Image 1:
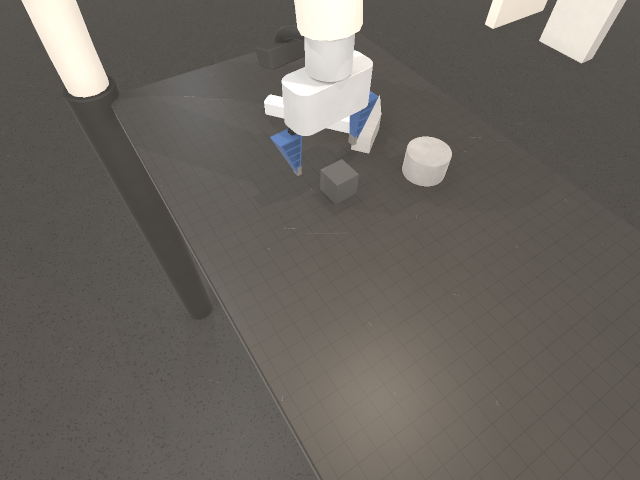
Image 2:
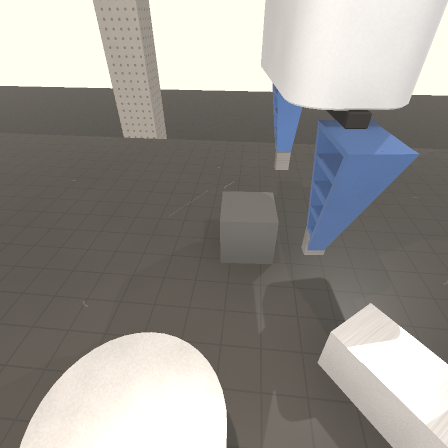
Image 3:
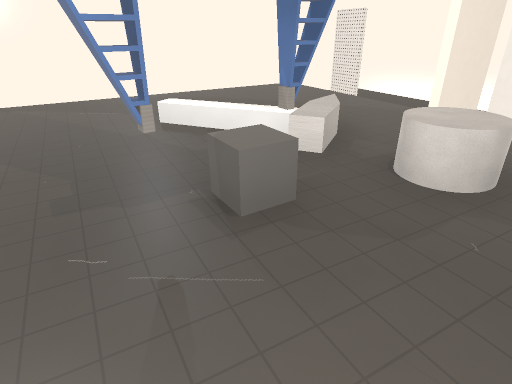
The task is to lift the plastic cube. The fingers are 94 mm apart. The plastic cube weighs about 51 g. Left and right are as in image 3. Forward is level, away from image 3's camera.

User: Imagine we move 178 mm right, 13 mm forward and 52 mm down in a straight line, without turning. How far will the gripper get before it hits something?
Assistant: About 34 mm
